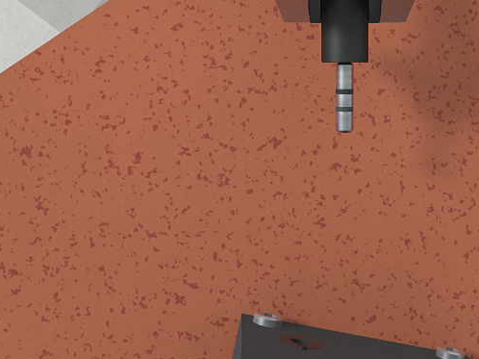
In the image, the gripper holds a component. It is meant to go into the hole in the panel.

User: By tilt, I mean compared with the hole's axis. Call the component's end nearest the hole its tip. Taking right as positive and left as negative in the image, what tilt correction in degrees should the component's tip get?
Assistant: -12°
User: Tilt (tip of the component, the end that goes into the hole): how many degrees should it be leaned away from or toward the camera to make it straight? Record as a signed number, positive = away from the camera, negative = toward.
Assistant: -7°
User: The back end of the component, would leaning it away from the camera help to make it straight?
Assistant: Yes
